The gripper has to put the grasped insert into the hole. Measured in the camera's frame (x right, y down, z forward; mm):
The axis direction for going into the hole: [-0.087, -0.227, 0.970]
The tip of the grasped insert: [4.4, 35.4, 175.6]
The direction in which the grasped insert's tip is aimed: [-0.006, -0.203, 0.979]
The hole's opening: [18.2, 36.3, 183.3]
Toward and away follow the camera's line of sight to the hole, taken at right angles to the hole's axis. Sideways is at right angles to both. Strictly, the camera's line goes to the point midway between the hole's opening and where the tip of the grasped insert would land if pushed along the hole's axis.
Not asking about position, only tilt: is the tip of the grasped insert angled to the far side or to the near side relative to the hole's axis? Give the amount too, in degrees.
2.9° to the far side
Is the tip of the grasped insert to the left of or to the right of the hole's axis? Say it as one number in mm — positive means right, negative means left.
-13
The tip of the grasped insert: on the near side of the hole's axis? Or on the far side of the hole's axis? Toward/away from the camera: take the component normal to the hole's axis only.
Near side
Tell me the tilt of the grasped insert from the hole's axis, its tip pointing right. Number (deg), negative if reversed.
+3.9
